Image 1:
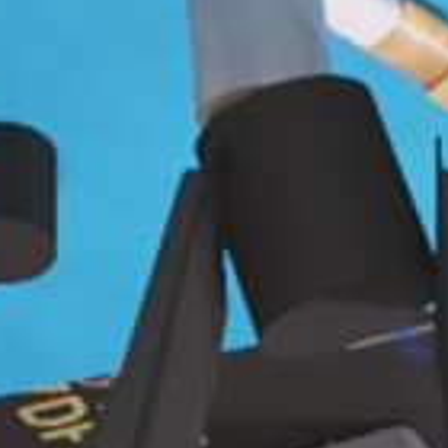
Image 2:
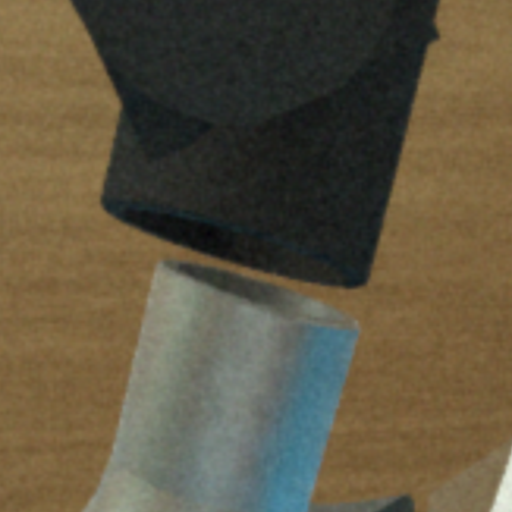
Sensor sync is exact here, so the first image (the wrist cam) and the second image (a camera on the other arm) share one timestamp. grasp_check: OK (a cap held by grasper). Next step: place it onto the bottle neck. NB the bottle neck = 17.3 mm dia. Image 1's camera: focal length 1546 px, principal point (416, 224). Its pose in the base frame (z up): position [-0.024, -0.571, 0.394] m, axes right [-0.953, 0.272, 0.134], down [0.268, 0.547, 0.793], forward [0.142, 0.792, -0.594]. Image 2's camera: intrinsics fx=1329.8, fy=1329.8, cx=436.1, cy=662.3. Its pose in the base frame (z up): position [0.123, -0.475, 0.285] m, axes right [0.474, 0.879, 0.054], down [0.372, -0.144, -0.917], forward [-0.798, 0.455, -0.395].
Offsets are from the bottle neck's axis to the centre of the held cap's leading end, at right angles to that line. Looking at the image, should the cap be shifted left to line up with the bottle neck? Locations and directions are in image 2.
No

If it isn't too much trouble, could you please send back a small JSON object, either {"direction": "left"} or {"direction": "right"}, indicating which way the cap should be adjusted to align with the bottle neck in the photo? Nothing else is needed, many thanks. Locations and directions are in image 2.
{"direction": "right"}

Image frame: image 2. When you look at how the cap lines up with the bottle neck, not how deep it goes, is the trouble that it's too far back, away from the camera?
Yes

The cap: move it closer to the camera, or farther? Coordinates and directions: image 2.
Closer

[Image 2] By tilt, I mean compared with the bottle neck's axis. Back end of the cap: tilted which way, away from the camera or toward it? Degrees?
Away from the camera, 12.7°

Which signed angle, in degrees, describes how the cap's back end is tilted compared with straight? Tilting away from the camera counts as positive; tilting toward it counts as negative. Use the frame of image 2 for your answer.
+12.7°

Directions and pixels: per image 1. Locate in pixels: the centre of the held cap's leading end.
(283, 123)

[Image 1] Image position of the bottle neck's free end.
(266, 115)

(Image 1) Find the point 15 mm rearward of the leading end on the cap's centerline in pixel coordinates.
(323, 233)

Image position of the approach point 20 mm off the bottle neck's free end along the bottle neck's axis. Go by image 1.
(281, 268)

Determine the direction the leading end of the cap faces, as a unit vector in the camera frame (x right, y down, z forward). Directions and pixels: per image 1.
[-0.34, -0.88, 0.34]

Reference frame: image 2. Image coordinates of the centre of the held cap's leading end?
(235, 248)

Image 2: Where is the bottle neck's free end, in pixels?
(261, 291)

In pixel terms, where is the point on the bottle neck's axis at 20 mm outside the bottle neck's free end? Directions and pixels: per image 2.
(328, 38)

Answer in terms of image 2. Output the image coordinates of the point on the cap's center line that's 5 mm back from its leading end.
(250, 187)

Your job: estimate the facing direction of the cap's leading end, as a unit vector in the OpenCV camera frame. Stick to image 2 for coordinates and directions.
[-0.26, 0.96, 0.13]

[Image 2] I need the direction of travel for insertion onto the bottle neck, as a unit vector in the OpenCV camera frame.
[-0.30, 0.89, 0.33]

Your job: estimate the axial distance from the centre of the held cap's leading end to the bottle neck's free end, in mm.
2.6

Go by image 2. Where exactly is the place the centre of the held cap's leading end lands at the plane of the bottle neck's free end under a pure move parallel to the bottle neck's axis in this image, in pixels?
(227, 279)

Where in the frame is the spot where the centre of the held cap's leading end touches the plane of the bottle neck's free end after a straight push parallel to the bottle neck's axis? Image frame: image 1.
(281, 104)
